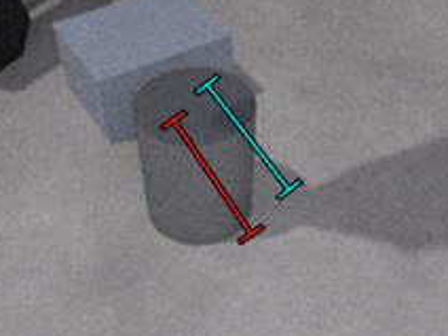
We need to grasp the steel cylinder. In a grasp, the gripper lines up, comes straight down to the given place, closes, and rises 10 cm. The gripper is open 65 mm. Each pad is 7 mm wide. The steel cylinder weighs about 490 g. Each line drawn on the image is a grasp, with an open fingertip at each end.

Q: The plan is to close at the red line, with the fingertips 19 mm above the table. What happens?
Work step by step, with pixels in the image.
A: Open fingertips: (173, 120) and (251, 234)
Way in: clear.
The fingers overlap it by 30 mm from their tips.
Width at the pads: 39 mm
Once gripped, the pads press on it head-on.
Weight: about 490 g
Center of mass: (197, 159), 3 mm horizontally from the middle of where it's gripped
The pads can hold that.
Answer: It's held firmly, and lifts cleanly.
